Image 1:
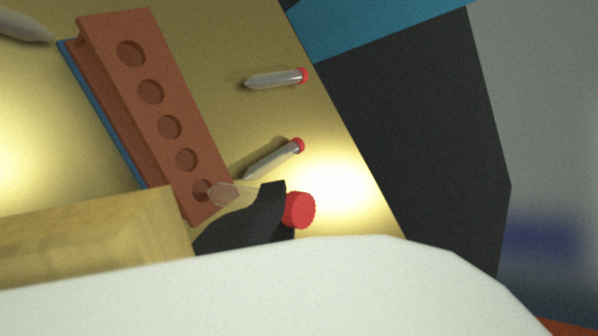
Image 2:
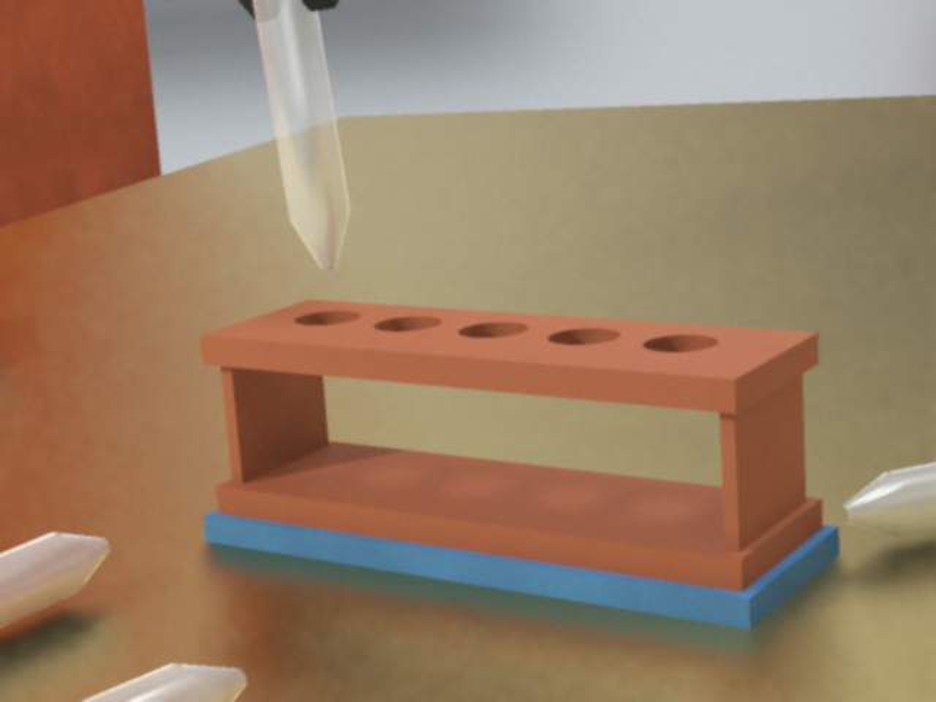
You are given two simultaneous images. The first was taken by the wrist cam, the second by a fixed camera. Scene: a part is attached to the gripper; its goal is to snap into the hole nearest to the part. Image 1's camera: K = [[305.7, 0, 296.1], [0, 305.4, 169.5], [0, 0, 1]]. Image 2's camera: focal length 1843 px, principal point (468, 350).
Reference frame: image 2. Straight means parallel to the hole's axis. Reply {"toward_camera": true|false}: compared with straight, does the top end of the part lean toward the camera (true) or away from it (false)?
{"toward_camera": false}
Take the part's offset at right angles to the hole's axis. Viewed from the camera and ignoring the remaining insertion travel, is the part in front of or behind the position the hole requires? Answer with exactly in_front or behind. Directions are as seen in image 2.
behind
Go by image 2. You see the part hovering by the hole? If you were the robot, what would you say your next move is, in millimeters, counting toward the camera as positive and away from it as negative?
+1 mm
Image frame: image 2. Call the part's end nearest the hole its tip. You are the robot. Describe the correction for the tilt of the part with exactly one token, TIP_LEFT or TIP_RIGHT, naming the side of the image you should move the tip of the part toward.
TIP_LEFT
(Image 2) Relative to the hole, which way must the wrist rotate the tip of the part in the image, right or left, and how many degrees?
Left, 5 degrees
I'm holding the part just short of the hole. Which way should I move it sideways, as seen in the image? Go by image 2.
Left.
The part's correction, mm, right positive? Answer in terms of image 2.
-1 mm
